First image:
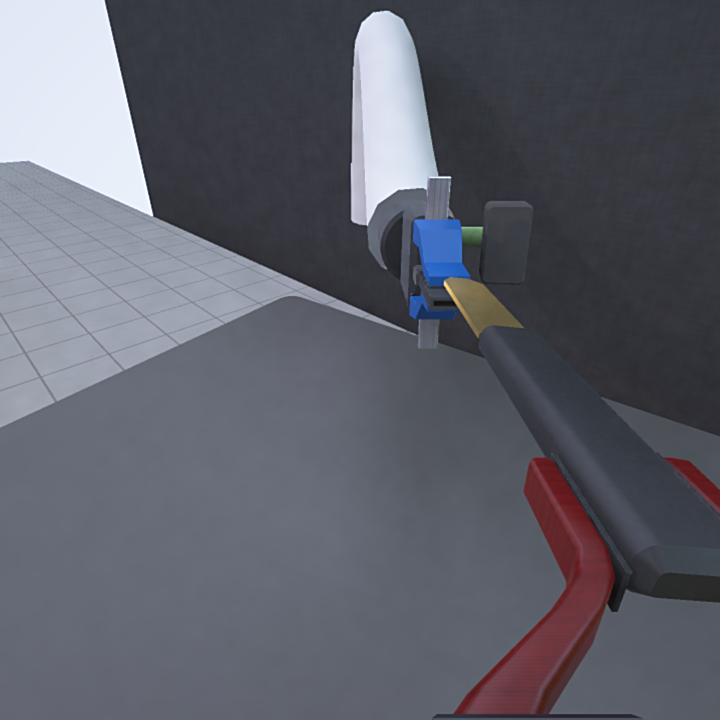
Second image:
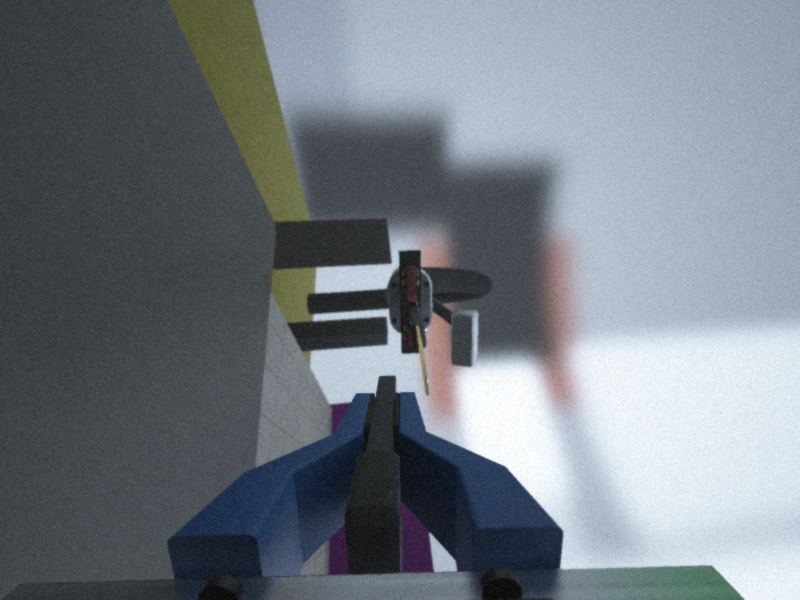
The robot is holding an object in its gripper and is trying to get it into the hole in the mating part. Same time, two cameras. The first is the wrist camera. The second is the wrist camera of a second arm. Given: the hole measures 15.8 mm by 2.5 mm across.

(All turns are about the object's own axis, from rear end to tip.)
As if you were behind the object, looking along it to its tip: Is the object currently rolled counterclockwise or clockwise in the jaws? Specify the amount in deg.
6.1° clockwise
